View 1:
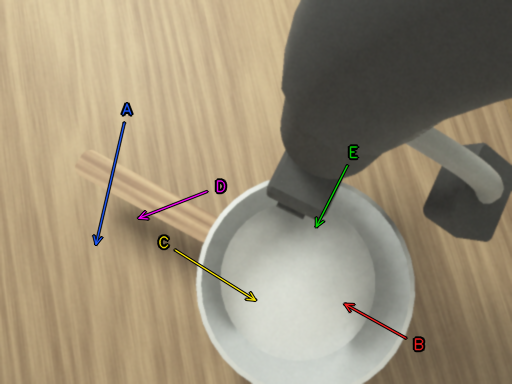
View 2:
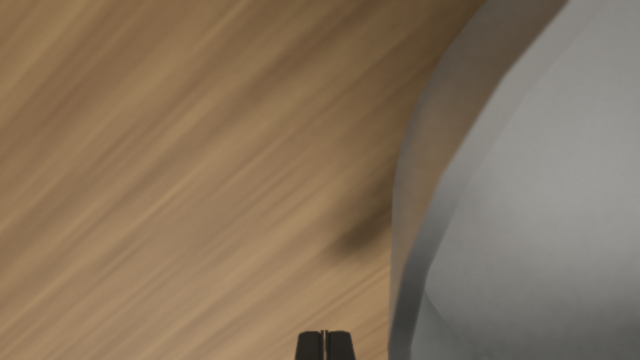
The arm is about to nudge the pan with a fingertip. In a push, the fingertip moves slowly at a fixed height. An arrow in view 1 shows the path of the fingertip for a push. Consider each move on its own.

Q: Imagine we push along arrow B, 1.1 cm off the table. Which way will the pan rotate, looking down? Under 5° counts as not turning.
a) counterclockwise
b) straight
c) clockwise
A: b

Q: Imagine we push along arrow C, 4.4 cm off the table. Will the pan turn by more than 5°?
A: Yes
